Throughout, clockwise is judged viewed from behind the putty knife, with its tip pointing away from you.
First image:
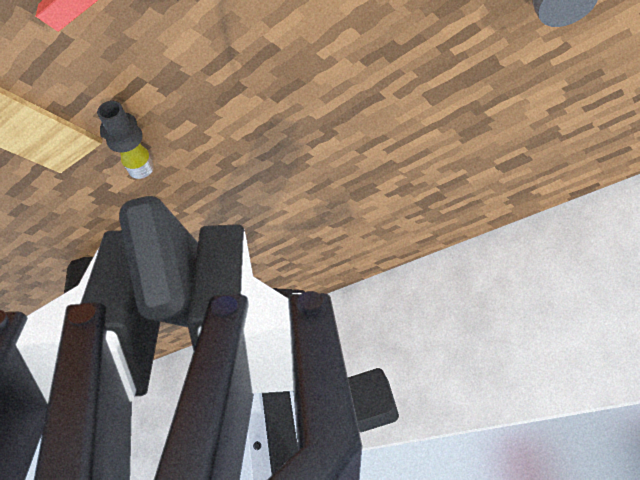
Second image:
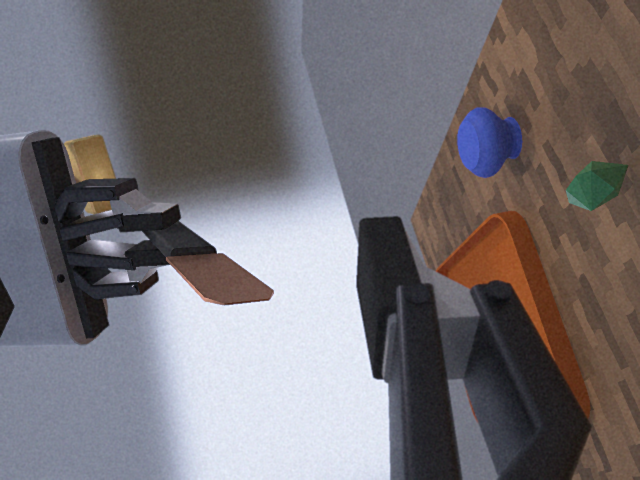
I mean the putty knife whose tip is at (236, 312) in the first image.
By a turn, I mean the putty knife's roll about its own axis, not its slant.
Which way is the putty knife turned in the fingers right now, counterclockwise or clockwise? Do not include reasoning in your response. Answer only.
Counterclockwise
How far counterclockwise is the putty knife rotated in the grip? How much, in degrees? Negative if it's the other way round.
11
